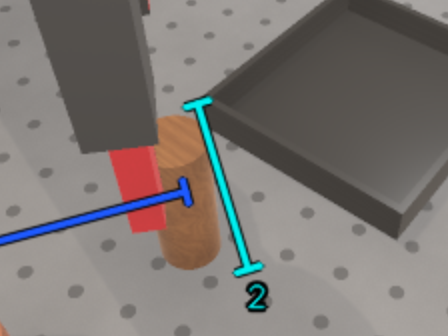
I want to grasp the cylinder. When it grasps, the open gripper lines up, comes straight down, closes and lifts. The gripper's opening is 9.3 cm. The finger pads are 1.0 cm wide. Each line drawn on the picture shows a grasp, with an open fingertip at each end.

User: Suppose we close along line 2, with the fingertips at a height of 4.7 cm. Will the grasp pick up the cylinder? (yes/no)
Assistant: no
